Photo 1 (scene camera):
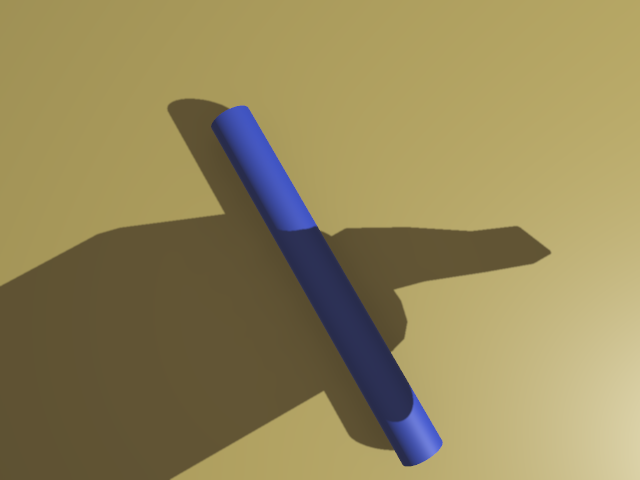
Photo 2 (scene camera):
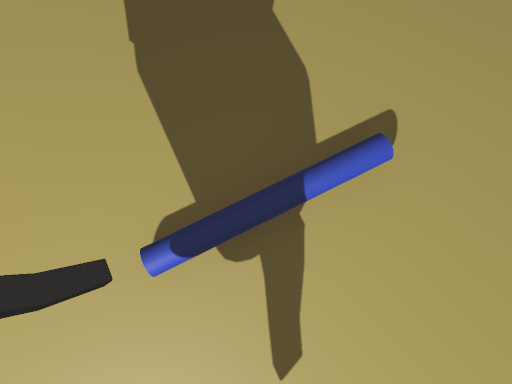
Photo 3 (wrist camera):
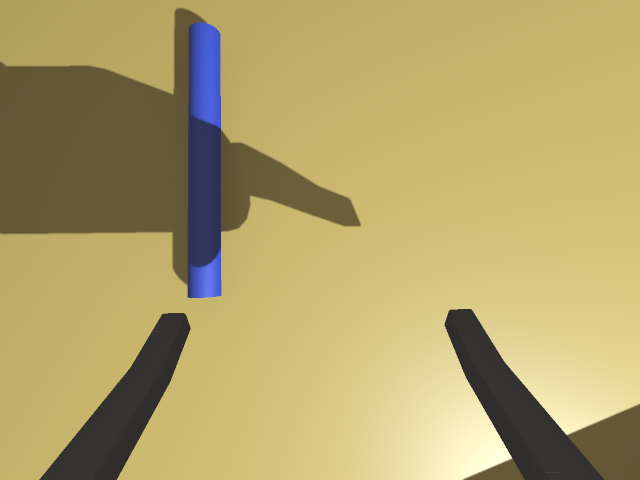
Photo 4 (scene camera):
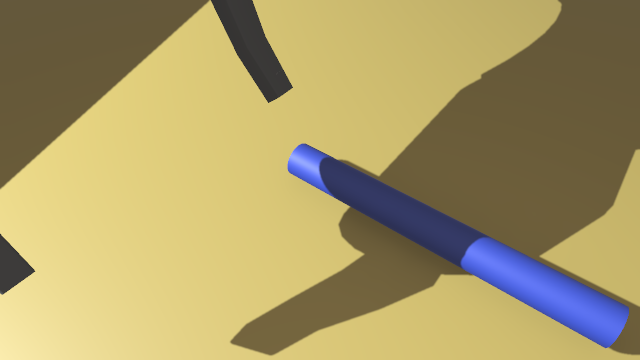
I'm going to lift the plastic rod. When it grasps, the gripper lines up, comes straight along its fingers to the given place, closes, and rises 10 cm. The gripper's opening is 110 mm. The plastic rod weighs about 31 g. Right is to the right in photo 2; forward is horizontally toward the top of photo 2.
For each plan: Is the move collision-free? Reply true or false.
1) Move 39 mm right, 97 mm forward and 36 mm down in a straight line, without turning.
true
